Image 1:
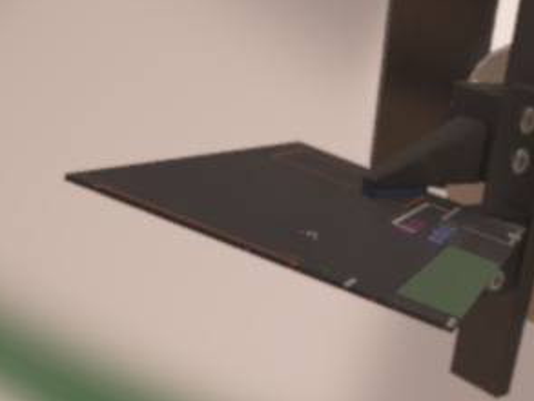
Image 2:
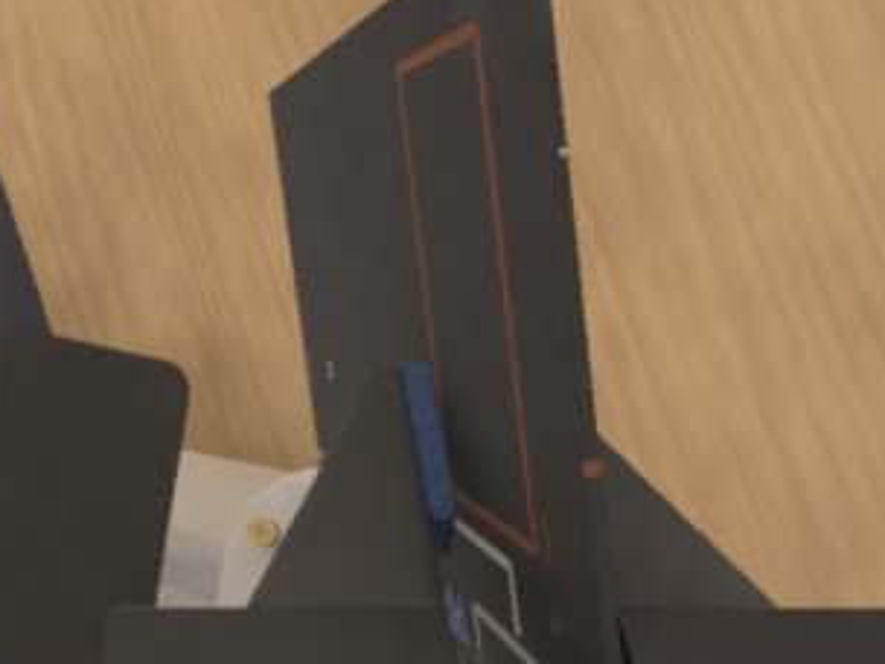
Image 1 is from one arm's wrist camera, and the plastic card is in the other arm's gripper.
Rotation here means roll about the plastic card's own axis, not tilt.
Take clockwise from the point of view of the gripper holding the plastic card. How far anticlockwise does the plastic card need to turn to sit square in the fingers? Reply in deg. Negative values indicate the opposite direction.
-8.5

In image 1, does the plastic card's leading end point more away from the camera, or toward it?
Toward

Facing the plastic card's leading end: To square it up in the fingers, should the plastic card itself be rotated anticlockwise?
Yes

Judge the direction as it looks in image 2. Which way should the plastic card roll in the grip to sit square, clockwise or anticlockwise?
Clockwise
